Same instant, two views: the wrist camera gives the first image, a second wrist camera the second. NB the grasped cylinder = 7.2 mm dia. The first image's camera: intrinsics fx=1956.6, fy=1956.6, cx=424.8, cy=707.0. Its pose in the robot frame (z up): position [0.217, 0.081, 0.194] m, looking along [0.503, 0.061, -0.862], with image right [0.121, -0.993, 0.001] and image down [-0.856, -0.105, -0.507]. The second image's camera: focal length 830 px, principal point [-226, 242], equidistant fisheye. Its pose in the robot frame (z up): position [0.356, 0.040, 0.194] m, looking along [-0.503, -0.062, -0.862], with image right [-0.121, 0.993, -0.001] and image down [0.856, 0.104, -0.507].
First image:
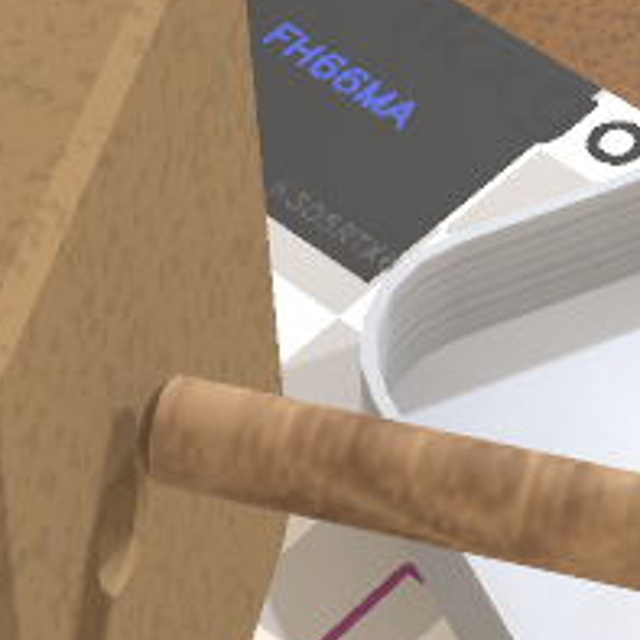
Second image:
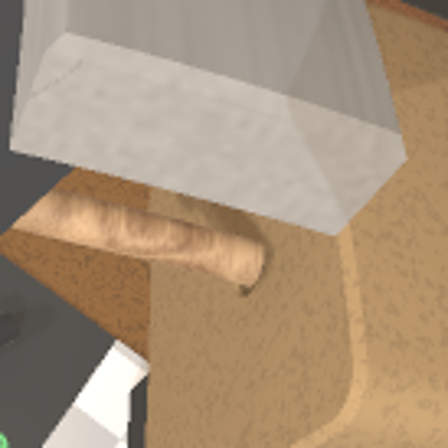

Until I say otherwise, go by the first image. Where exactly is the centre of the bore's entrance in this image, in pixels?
[124, 524]
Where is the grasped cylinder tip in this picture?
[152, 426]
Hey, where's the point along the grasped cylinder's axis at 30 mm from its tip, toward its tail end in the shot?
[610, 526]
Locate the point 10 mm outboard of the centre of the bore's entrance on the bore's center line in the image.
[270, 552]
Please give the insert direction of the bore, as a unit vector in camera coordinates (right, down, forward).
[-0.97, -0.20, 0.11]
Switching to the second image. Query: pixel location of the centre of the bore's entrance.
[247, 268]
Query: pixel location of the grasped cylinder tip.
[258, 264]
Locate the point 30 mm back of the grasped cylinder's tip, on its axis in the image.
[82, 220]
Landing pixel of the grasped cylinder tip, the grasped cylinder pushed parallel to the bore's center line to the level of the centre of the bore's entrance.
[267, 266]
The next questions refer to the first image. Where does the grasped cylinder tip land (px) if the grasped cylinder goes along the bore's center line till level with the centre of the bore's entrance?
[127, 421]
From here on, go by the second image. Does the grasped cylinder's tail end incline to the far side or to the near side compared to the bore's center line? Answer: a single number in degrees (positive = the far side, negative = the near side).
1
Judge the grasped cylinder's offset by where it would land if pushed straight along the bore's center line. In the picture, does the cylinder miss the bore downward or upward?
It misses upward in the picture.
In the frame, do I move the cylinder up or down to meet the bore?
down
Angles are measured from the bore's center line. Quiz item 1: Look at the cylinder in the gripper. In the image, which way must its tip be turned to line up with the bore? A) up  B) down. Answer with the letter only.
A
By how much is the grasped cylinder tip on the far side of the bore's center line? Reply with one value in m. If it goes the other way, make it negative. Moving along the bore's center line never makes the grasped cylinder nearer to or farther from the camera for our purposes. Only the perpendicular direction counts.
-0.0074
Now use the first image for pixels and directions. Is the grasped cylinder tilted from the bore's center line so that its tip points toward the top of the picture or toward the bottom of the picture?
up
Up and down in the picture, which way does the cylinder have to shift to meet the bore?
Down
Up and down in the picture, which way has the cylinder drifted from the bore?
Up
